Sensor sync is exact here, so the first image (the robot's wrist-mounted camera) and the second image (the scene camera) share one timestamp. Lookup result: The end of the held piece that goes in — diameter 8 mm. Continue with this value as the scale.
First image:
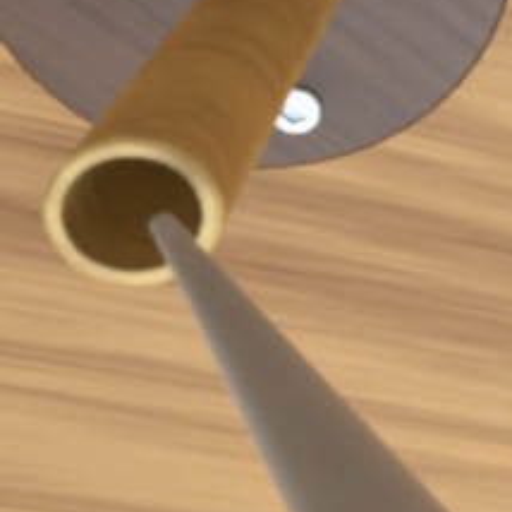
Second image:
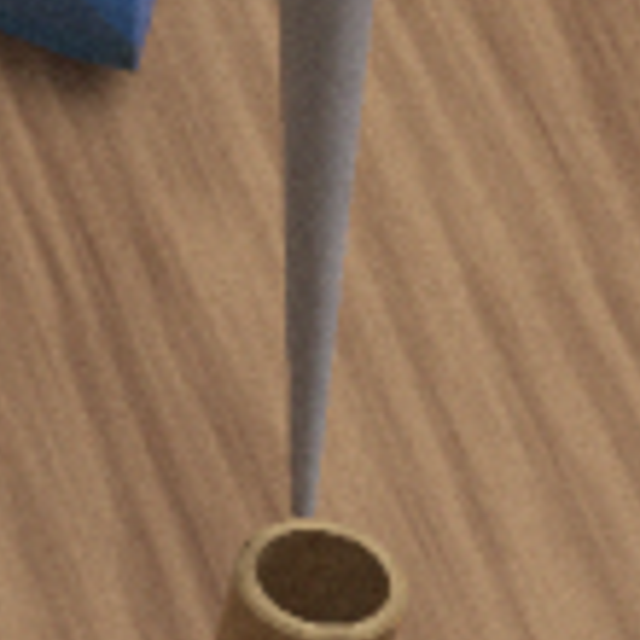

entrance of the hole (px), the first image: (132, 214)
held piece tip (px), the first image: (162, 223)
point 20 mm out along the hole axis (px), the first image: (54, 334)
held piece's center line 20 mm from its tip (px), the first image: (255, 358)
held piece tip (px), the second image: (302, 514)
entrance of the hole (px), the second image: (322, 577)
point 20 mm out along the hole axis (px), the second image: (386, 358)
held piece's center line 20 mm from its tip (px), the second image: (315, 222)
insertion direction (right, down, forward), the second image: [-0.04, 0.68, 0.74]
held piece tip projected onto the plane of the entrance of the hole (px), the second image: (291, 553)
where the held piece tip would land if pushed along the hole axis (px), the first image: (174, 204)
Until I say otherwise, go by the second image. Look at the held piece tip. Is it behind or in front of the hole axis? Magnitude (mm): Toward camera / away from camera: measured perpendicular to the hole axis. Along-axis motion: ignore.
1.4 mm behind
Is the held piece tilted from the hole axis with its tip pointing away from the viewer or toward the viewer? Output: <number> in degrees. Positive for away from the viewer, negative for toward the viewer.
-23
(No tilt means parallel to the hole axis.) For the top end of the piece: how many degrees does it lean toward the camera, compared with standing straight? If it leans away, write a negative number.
-23°
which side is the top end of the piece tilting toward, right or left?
left
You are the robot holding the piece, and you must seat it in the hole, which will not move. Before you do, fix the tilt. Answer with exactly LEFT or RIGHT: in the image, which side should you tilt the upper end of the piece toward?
RIGHT
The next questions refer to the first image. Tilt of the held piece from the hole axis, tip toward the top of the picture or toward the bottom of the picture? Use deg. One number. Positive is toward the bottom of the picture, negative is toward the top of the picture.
-9
